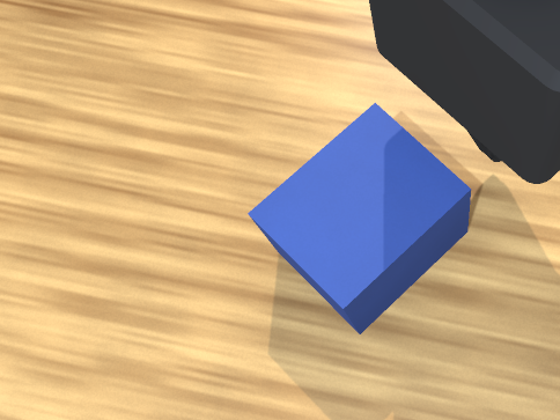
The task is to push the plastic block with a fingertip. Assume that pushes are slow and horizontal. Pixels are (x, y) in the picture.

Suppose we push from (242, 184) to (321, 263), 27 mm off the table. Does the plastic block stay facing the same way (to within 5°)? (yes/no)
no
